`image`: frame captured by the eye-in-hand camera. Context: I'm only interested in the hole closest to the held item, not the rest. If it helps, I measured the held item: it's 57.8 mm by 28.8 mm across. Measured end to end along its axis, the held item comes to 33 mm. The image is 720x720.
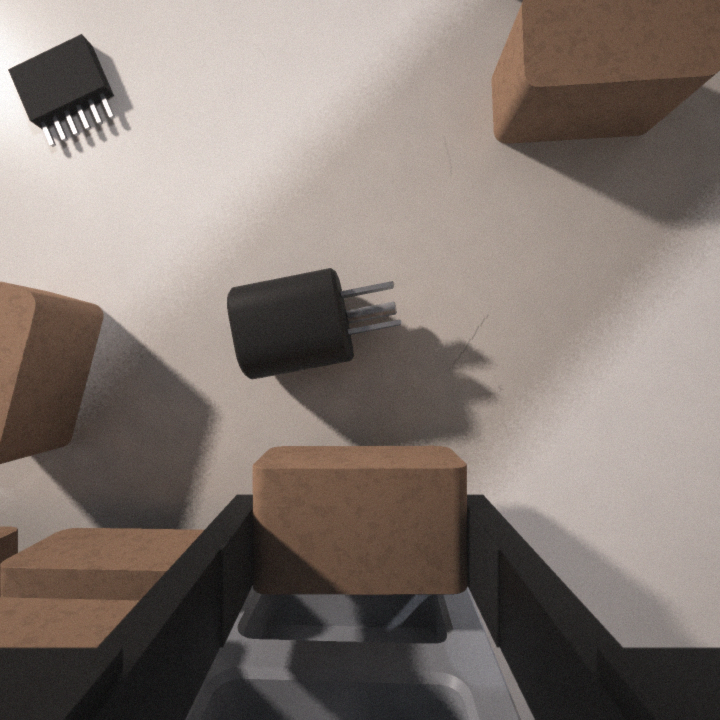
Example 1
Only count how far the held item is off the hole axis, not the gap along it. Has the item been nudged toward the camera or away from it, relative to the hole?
Toward it
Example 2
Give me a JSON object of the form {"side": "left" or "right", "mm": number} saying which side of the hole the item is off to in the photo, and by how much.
{"side": "right", "mm": 3.9}
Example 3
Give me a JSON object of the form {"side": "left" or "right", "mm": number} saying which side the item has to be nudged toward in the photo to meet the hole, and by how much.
{"side": "left", "mm": 3.9}
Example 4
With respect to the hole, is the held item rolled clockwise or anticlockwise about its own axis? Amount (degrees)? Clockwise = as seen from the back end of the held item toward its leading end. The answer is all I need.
2.2° anticlockwise
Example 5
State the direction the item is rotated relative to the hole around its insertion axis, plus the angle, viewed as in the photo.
counterclockwise, 2.2°
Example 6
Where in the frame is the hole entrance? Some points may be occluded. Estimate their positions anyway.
[347, 606]
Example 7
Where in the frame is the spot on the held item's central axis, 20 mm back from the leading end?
[359, 499]
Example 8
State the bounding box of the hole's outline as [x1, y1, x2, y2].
[238, 579, 450, 639]
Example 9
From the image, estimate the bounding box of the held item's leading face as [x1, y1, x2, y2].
[248, 545, 471, 595]
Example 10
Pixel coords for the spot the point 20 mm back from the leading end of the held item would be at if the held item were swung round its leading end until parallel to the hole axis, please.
[360, 499]
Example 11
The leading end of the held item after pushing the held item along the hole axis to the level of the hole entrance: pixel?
[360, 621]
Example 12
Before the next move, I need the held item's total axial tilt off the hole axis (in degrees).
0.2
